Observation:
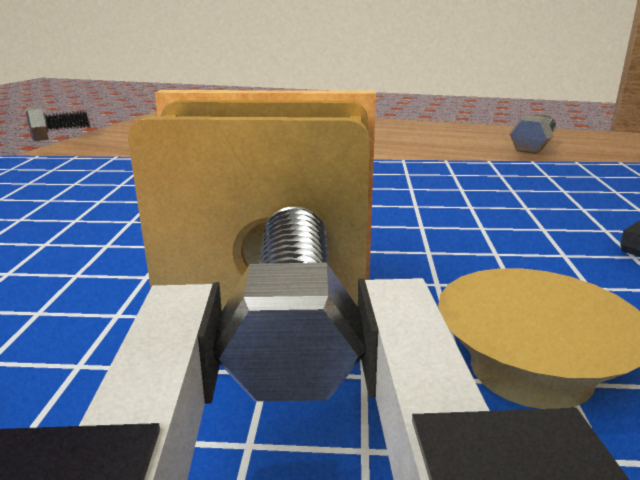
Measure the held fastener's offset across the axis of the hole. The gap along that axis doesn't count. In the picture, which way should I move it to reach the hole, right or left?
left

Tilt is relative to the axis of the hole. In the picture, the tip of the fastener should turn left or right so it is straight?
right

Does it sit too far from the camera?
No.

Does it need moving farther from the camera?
Yes.

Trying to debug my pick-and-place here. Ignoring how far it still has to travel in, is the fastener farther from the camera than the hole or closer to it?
Closer

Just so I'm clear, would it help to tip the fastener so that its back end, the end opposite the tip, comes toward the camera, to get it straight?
Yes

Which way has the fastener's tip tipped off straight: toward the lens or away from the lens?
Toward the lens, by 5°.
